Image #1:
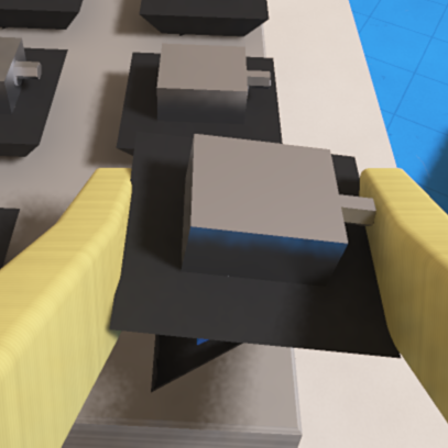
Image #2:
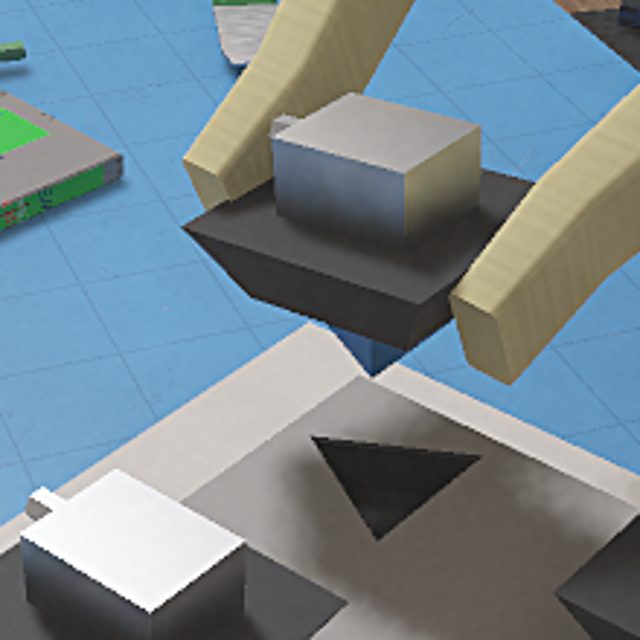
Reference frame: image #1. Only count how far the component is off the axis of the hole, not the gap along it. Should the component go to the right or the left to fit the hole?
It should go to the left.

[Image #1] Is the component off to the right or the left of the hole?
It's off to the right.

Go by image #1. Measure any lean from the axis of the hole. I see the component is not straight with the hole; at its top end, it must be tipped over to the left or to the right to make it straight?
It must be tipped to the left.

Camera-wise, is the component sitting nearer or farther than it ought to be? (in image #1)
nearer

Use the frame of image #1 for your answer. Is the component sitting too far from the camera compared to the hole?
No

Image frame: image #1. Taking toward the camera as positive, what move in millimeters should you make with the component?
-3.8 mm
